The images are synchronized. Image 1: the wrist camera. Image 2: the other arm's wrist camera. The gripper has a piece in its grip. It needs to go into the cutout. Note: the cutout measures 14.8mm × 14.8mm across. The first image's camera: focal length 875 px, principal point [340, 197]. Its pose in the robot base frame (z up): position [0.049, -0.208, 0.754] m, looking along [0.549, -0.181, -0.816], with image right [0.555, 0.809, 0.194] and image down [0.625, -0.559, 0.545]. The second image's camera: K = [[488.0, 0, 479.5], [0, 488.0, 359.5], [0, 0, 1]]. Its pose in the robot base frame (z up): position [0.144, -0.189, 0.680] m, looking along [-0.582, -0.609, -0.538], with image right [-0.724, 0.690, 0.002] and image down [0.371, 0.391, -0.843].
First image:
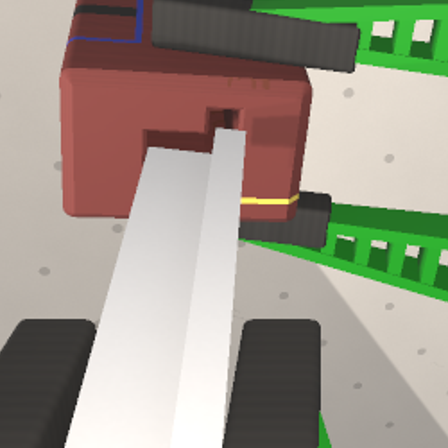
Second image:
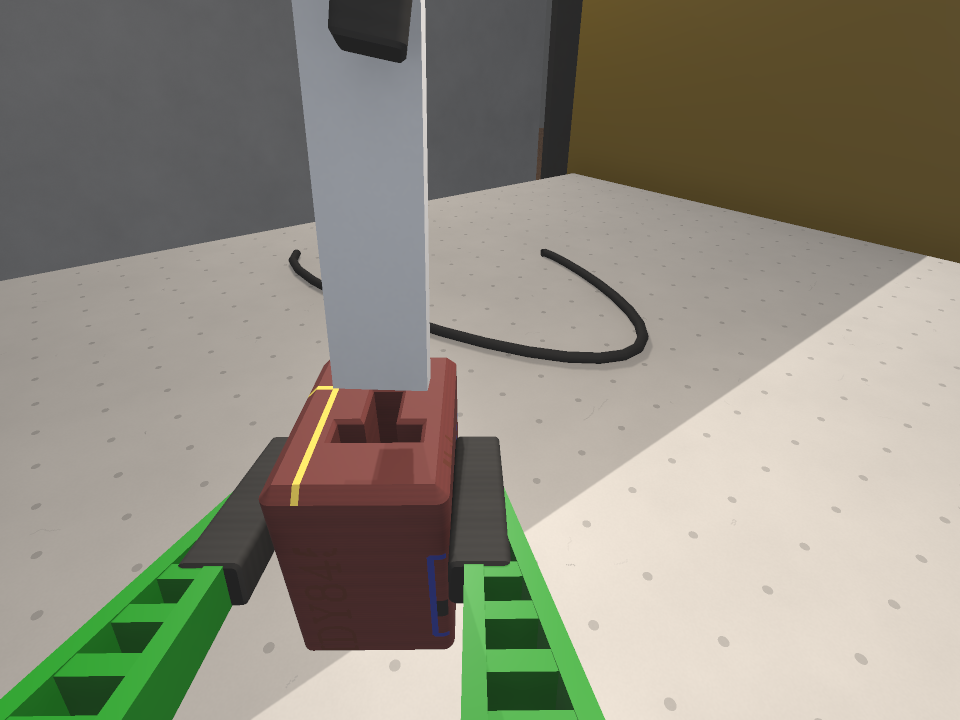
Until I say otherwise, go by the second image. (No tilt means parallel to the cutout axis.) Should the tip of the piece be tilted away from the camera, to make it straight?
Yes
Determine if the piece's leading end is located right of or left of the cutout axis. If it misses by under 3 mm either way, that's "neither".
neither
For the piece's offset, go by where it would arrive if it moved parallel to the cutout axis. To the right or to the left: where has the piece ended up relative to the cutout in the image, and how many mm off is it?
To the right, 2.0 mm
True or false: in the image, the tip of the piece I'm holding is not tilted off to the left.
False
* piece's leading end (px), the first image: [194, 166]
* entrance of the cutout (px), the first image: [192, 149]
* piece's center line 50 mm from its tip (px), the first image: [155, 391]
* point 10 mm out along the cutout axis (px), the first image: [194, 181]
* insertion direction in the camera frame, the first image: [-0.17, -0.54, 0.82]
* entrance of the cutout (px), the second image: [382, 412]
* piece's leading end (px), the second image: [388, 369]
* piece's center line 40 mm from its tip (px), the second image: [374, 98]
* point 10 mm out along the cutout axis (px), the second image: [376, 364]
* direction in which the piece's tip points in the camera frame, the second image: [-0.03, 0.91, 0.41]
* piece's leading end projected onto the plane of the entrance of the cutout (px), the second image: [393, 412]
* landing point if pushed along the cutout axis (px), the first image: [192, 138]
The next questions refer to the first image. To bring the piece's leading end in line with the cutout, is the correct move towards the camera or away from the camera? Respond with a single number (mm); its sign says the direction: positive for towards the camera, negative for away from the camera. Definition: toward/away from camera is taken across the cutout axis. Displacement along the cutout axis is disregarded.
-2.0
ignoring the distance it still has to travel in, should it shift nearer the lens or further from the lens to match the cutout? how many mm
further from the lens, 2.0 mm
